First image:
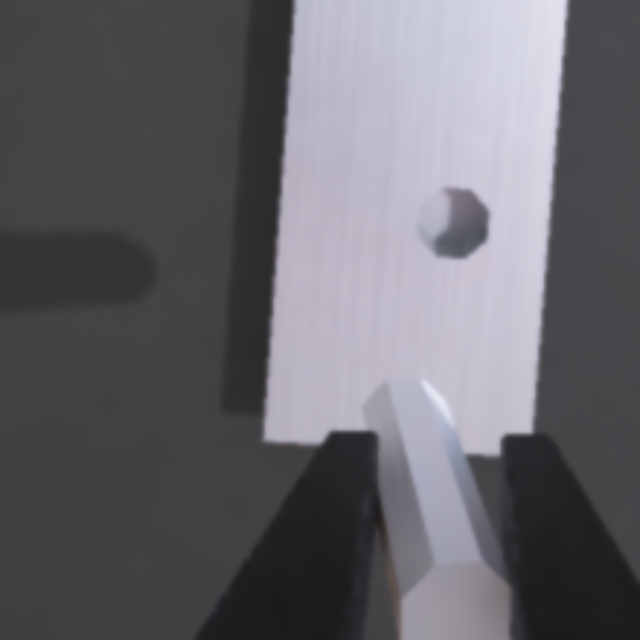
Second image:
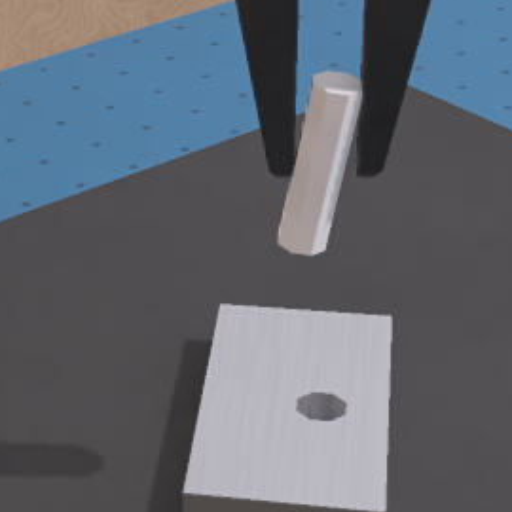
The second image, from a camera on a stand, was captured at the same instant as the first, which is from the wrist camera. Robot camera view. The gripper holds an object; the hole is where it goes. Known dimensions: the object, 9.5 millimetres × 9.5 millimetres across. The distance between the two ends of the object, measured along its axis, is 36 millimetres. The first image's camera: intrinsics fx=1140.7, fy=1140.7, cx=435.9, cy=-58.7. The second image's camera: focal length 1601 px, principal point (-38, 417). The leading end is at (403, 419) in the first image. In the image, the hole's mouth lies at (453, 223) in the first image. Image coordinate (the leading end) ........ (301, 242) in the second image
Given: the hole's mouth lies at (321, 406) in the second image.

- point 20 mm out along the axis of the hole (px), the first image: (459, 264)
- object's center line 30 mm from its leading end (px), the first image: (447, 578)
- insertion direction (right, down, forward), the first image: [-0.03, -0.04, 1.00]
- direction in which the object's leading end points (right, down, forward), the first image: [-0.16, -0.05, 0.99]
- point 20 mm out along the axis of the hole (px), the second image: (328, 331)
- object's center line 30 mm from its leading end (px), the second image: (332, 109)
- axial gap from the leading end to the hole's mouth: 47.1 mm
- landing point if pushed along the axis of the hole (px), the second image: (287, 428)
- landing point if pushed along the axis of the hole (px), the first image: (404, 281)
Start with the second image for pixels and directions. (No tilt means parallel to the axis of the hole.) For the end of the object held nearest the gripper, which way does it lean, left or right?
right
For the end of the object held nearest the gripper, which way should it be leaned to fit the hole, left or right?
left
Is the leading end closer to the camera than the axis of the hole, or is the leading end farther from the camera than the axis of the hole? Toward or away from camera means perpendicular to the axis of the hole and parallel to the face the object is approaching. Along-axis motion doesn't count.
closer
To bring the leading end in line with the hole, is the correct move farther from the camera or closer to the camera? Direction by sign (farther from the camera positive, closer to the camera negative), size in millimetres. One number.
9.5
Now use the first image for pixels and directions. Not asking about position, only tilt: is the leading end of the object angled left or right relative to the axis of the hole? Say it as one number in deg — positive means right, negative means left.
-8
